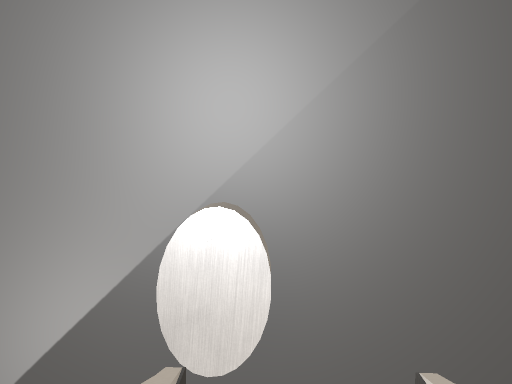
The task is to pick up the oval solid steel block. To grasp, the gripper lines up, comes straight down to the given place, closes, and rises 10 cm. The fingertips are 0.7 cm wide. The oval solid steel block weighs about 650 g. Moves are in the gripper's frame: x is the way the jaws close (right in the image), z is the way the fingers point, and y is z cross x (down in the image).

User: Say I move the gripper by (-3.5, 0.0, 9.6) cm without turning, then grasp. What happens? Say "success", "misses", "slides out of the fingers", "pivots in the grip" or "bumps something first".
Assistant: success
